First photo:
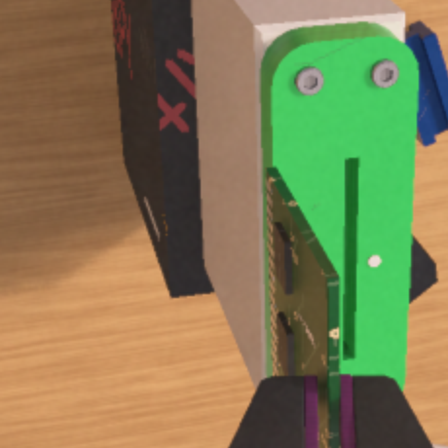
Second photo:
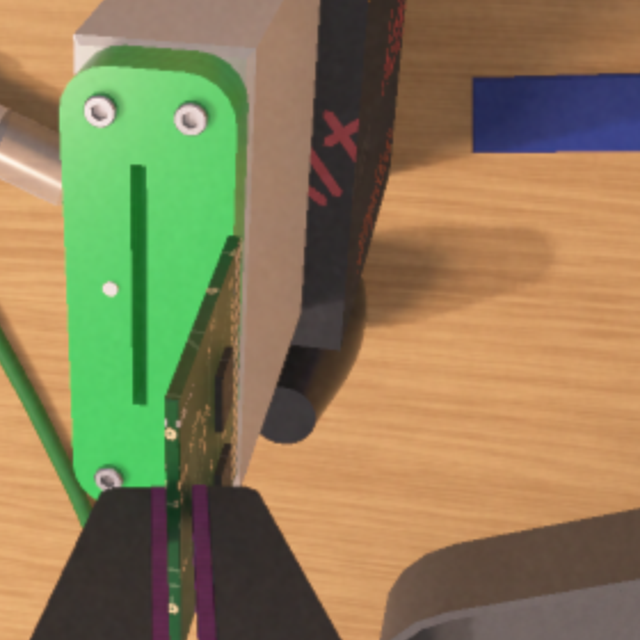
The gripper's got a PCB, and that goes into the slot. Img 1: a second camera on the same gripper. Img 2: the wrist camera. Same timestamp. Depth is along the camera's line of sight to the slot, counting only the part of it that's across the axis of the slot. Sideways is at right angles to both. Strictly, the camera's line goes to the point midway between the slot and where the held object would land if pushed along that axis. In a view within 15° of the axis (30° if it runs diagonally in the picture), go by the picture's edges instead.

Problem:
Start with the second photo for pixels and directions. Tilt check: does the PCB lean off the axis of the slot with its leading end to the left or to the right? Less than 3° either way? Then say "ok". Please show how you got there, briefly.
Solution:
Leading end at [232, 359]
30 mm back along its center line: [184, 504]
If it were straight, that would be at [177, 498]
The difference has a component of 8.1 px to the right
At about 9.11 px/mm, that's 8.1 / 9.11 = 0.9 mm
Its back end leans asin(0.9 / 30) = 2° that way, so its leading end points to the left
Final answer: ok
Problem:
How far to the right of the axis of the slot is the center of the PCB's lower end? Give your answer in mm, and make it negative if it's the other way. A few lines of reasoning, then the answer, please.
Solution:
Leading end at [232, 359], slot at [139, 291]
Gap along the axis ≈ 8.1 mm
Pushed straight in, it lands at [245, 328]
Its miss has a component of 111.6 px to the right
Scale that way ≈ 7.63 px/mm
Offset = 111.6 / 7.63 = 14.6 mm
Final answer: +14.6
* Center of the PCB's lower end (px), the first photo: [274, 277]
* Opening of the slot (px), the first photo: [350, 263]
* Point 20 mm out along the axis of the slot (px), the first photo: [389, 325]
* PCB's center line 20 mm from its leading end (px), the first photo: [305, 342]
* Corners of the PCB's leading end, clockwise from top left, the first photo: [265, 167], [276, 166], [282, 377], [272, 378]
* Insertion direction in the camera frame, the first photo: [-0.23, -0.48, 0.85]
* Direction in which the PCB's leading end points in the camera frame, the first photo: [-0.21, -0.47, 0.86]
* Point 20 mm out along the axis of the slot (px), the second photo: [97, 369]
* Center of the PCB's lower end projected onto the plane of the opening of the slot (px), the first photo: [262, 253]
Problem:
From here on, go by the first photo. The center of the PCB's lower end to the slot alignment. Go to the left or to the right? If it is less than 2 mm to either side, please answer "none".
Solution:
Right
